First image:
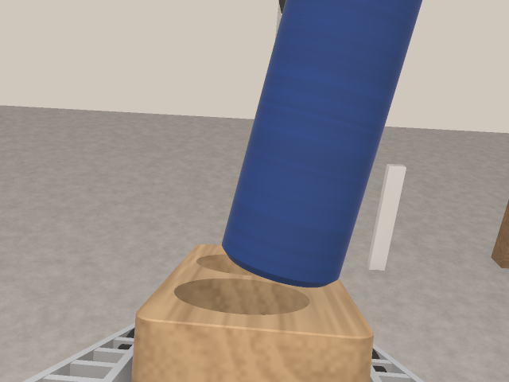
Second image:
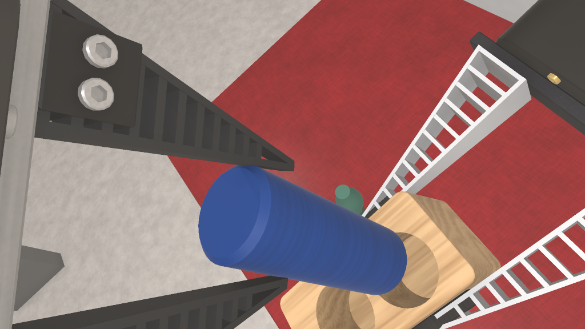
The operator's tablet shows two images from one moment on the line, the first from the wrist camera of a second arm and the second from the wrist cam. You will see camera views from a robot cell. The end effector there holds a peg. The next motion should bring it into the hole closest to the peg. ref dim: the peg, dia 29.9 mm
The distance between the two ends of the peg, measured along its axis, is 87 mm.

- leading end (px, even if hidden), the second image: (376, 260)
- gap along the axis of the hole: 6.7 mm
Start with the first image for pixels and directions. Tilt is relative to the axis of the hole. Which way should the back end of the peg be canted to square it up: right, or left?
It should be canted left.
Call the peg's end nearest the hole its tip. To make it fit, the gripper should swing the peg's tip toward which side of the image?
Right
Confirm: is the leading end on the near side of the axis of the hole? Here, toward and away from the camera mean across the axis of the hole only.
no
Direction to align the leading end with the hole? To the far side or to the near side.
near side
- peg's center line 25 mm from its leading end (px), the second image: (346, 250)
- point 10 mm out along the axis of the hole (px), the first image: (245, 253)
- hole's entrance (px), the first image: (242, 294)
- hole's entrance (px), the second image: (401, 269)
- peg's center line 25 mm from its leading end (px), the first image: (305, 168)
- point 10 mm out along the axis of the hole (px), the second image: (391, 271)
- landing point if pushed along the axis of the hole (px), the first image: (275, 292)
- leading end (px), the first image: (278, 266)
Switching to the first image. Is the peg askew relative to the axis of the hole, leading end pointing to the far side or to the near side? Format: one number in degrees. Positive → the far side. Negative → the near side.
5
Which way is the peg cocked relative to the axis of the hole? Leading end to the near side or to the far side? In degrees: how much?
5° to the far side
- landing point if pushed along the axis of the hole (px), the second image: (383, 259)
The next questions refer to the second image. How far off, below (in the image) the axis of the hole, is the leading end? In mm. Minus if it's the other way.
-5.4
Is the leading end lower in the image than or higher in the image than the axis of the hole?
higher
